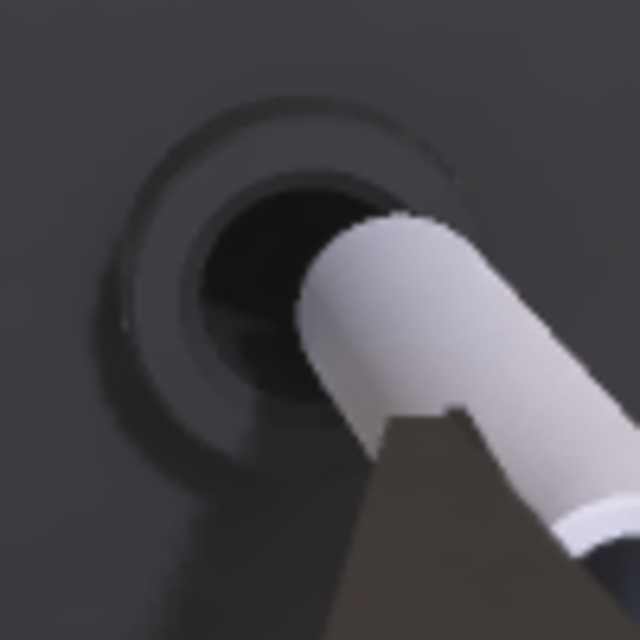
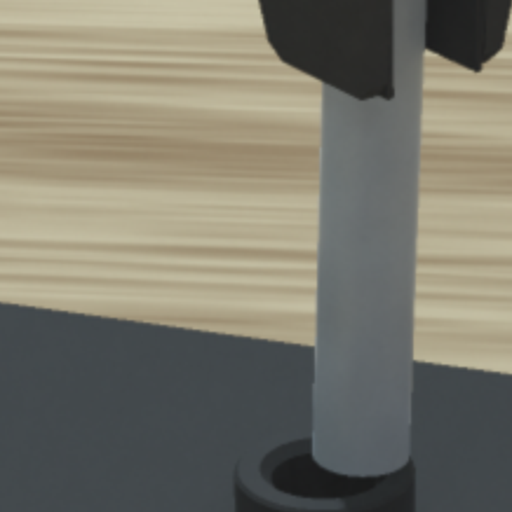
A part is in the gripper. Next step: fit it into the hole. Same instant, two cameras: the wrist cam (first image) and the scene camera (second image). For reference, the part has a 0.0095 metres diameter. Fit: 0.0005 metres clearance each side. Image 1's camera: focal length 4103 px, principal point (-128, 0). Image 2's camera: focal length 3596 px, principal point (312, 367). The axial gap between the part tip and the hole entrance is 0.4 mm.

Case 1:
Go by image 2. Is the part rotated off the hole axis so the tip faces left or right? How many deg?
2 degrees left

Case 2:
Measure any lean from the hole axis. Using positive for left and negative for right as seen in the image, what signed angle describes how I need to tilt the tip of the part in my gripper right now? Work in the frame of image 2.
-2°

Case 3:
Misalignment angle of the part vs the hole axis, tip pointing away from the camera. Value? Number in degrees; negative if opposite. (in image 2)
-1

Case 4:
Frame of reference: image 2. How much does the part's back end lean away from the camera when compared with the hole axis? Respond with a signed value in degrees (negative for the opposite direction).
1

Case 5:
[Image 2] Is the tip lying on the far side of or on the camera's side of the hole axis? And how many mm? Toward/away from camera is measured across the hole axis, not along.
2.0 mm to the far side

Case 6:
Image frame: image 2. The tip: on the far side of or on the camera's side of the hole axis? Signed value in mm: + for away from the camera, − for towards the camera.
2.0
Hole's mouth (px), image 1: (311, 300)
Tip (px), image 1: (397, 313)
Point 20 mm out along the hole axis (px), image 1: (361, 402)
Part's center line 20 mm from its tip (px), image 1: (477, 418)
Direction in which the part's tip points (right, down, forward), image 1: [-0.04, -0.15, 0.99]
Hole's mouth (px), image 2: (324, 467)
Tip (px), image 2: (360, 454)
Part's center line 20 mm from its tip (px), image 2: (366, 268)
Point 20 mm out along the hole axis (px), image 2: (321, 283)
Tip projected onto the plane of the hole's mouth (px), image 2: (360, 457)
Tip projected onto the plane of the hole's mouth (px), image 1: (396, 311)
